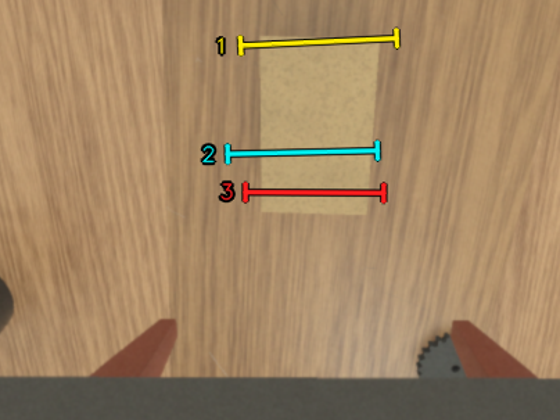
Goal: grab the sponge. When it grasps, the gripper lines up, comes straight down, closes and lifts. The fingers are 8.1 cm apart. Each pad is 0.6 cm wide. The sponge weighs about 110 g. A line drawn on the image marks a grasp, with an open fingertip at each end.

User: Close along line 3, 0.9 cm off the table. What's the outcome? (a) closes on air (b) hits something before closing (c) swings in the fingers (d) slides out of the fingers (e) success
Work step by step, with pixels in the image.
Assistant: Open fingertips: (245, 192) and (383, 192)
Way in: clear.
The fingers overlap it by 1.6 cm from their tips.
Width at the pads: 5.8 cm
Once gripped, the pads press on it head-on.
Weight: about 110 g
Center of mass: (316, 127), 3.8 cm horizontally from the middle of where it's gripped
The pads can hold that.
Answer: e
